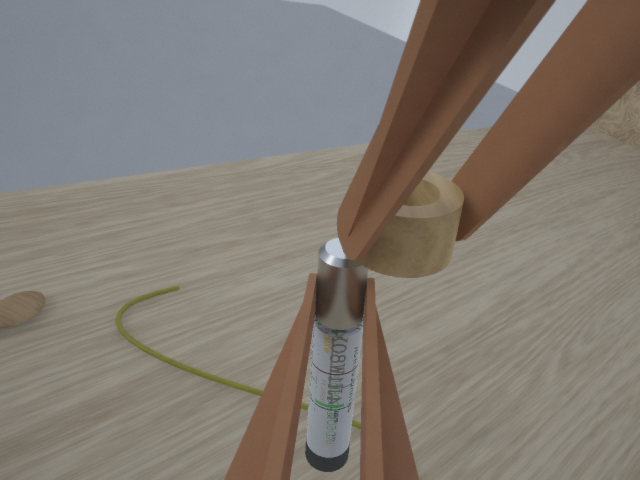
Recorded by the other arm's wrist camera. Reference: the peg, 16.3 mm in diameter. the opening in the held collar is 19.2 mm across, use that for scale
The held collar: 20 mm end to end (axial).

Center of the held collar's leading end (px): (398, 247)
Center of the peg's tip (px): (344, 247)
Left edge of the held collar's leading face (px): (346, 241)
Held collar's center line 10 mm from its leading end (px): (402, 219)
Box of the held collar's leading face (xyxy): [346, 221, 451, 278]
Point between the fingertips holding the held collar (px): (396, 235)
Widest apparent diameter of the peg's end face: 39 px
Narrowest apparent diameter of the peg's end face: 21 px
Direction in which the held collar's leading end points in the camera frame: [-0.05, 0.85, 0.53]
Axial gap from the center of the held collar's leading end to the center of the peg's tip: 2.1 mm
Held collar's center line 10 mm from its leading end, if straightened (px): (402, 219)
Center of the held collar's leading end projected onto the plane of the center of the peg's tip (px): (397, 253)
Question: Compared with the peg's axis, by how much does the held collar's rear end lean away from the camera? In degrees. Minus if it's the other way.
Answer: 0
